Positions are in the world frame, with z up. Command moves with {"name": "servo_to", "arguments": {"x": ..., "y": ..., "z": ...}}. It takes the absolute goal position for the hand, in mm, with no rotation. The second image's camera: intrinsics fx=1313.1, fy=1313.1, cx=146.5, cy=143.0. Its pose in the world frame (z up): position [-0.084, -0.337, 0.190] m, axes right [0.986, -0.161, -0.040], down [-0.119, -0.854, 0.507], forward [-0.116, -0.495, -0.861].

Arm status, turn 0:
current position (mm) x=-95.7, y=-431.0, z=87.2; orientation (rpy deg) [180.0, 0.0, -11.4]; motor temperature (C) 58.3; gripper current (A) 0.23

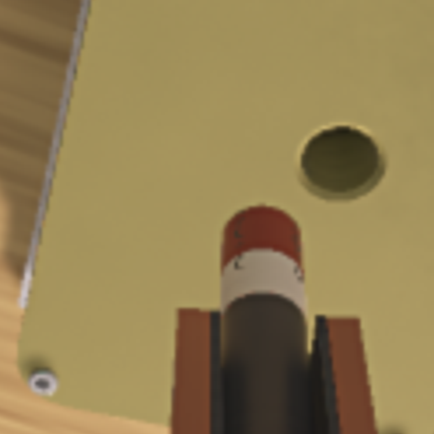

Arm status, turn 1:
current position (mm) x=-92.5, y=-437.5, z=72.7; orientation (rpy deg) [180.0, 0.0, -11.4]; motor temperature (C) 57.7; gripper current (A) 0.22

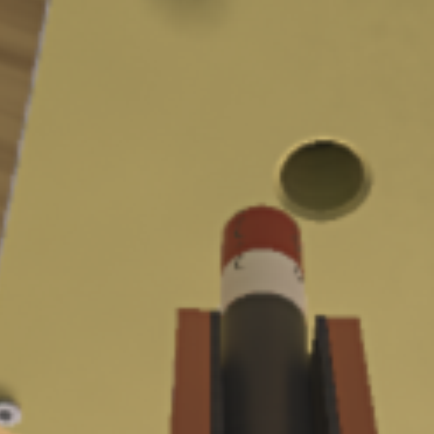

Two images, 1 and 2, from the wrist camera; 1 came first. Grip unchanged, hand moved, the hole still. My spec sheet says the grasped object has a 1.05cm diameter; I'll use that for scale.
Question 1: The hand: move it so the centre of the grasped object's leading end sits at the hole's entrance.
{"name": "servo_to", "arguments": {"x": -83.5, "y": -439.2, "z": 57.9}}
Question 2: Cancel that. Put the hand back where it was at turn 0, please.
{"name": "servo_to", "arguments": {"x": -95.7, "y": -431.0, "z": 87.2}}
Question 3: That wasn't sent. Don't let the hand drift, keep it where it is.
{"name": "servo_to", "arguments": {"x": -92.5, "y": -437.5, "z": 72.7}}
